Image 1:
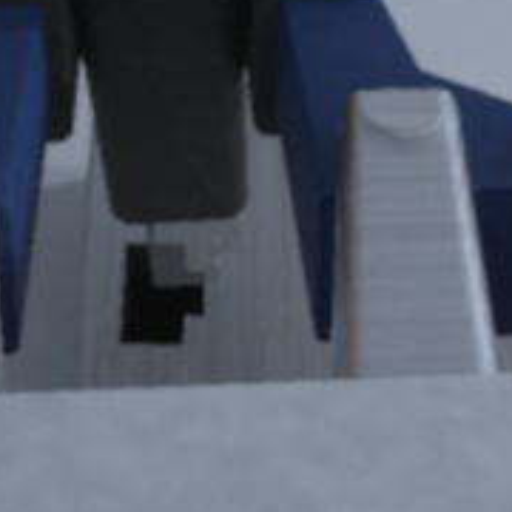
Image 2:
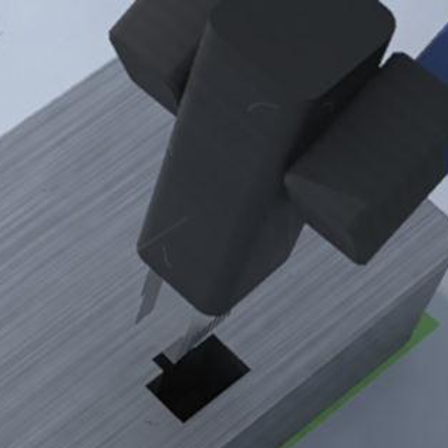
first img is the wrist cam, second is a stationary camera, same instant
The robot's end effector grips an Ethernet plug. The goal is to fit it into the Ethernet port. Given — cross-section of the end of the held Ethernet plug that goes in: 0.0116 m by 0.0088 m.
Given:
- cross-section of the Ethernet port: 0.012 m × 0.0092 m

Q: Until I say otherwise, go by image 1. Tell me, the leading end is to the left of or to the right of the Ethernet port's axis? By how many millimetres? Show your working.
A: Leading end at (185, 234), Ethernet port at (153, 292)
Gap along the axis ≈ 11.3 mm
Pushed straight in, it lands at (185, 283)
Its miss has a component of 31.6 px to the right
Scale that way ≈ 9.03 px/mm
Offset = 31.6 / 9.03 = 3.5 mm
Answer: Right, 3.5 mm

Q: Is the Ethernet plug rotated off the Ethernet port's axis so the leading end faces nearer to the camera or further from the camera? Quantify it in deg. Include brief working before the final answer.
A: Leading end at (185, 234)
30 mm back along its center line: (168, 68)
If it were straight, that would be at (186, 69)
The difference has a component of 1.1 px further from the camera
At about 9.4 px/mm, that's 1.1 / 9.4 = 0.1 mm
Its rear end leans asin(0.1 / 30) = 0° that way
Answer: 0 degrees

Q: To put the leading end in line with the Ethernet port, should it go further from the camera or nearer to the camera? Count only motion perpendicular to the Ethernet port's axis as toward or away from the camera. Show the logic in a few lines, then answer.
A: Image 1: leading end at (185, 234), Ethernet port at (153, 292)
Image 2: leading end at (186, 317), Ethernet port at (198, 378)
Let g be the gap along the axis, d the offset away from image 1's camera, and s the offset to the right in image 1
s ≈ 3.5 mm
In image 1 it looks 5.7 mm out along the axis: 0.43 g + 0.9 d - 0.02 s = 5.7
In image 2 it looks 6.4 mm out along the axis: 0.51 g - 0.77 d + 0.39 s = 6.4
Solving: g = 11.4 mm, d = 1.0 mm
Answer: Nearer

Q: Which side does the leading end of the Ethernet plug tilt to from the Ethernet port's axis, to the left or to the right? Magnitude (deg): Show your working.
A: Leading end at (185, 234)
30 mm back along its center line: (168, 68)
If it were straight, that would be at (186, 69)
The difference has a component of 17.4 px to the left
At about 11.42 px/mm, that's 17.4 / 11.42 = 1.5 mm
Its rear end leans asin(1.5 / 30) = 3° that way, so its leading end points to the right
Answer: Right, 3 degrees

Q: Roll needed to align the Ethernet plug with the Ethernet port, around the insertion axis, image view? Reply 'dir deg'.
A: cw 3

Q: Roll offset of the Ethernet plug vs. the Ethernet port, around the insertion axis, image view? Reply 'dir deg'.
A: ccw 3

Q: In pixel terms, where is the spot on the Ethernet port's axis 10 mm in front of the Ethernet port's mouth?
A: (152, 249)

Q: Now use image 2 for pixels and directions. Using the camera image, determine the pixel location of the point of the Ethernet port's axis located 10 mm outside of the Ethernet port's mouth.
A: (212, 336)

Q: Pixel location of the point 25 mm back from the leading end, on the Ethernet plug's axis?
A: (232, 201)

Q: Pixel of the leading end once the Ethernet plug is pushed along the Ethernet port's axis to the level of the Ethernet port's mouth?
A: (172, 364)
